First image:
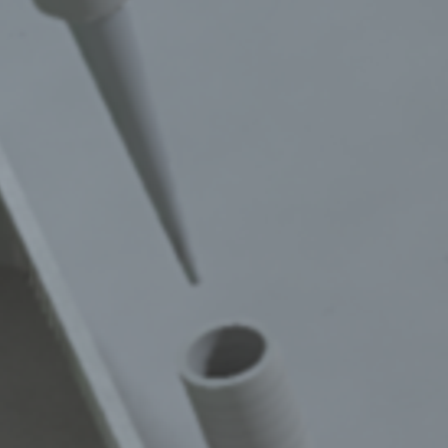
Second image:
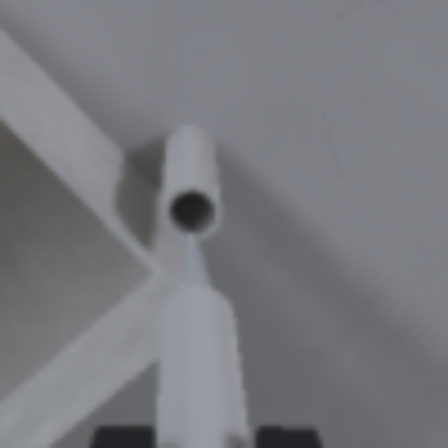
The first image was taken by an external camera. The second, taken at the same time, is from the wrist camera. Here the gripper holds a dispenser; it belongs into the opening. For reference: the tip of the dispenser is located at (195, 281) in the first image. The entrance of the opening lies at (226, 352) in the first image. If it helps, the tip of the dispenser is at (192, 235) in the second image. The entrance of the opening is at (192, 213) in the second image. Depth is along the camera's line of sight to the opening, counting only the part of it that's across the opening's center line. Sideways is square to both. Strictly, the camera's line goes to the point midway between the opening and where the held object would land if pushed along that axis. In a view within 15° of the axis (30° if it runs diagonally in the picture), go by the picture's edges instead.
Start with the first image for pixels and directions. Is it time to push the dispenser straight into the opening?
Yes. It's lined up and straight, so guide it straight in.
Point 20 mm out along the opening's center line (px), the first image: (180, 229)
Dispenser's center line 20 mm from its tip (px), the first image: (148, 153)
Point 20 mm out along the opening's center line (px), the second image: (193, 244)
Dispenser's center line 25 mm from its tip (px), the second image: (194, 279)
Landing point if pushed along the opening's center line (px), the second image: (191, 217)
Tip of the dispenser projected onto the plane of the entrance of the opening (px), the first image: (223, 356)
